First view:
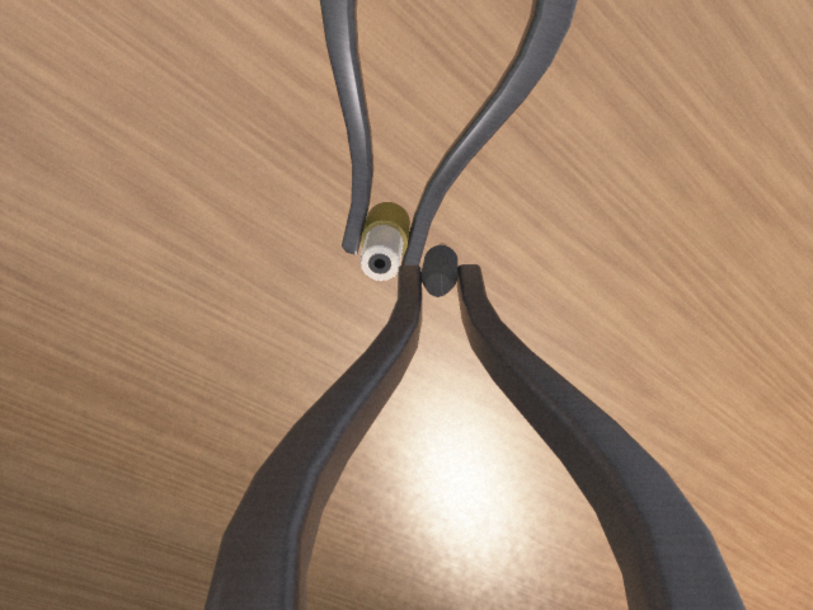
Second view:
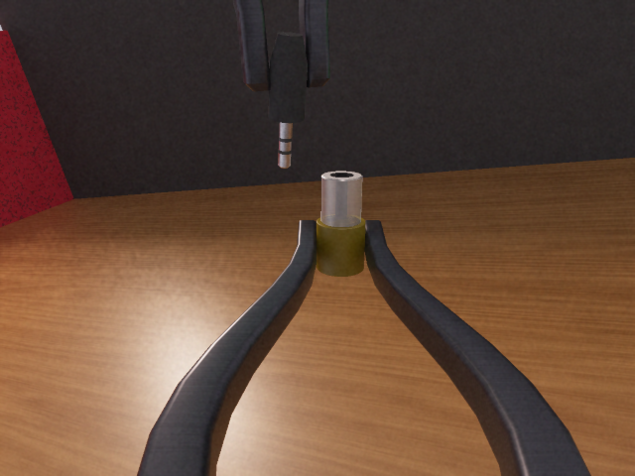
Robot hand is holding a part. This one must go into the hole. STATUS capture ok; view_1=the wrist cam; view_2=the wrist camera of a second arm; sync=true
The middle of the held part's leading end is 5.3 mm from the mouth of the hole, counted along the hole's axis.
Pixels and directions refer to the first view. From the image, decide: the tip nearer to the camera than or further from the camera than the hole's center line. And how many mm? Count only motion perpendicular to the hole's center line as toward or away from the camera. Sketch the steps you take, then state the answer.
The first view: tip at [442, 248], hole at [379, 263]
The second view: tip at [284, 166], hole at [341, 175]
Let g be the gap along the axis, d the offset away from the first view's camera, and s the offset to the right in the first view
s ≈ 18.7 mm
In the first view it looks -8.5 mm out along the axis: 0.49 g + 0.87 d - 0.09 s = -8.5
In the second view it looks 2.2 mm out along the axis: 0.98 g + 0.21 d - 0.04 s = 2.2
Solving: g = 5.3 mm, d = -10.8 mm
Answer: 10.8 mm nearer
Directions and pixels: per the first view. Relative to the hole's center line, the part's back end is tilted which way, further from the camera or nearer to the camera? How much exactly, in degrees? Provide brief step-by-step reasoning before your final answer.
If it were straight, the part would be seen about 27° from end-on
It's seen about 16° from end-on
Its back end leans 27 - 16 = 11° nearer to the camera, so its tip points further from the camera
Answer: 11° nearer
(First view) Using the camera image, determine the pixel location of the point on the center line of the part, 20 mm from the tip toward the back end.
[440, 267]
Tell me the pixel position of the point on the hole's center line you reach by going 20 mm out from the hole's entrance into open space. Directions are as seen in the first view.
[372, 297]
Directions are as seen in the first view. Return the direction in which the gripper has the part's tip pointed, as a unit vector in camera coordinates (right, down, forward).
[0.09, -0.35, 0.93]
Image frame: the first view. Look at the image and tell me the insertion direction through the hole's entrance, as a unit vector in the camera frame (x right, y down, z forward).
[0.06, -0.54, 0.84]
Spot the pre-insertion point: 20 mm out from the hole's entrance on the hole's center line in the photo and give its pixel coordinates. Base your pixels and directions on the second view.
[343, 108]
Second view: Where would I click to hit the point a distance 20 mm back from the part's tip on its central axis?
[287, 94]
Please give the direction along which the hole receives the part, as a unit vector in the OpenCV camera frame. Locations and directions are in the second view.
[0.00, 0.94, 0.34]
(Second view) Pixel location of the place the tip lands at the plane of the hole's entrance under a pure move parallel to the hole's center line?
[284, 185]
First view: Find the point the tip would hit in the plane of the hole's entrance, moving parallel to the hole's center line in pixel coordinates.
[442, 240]
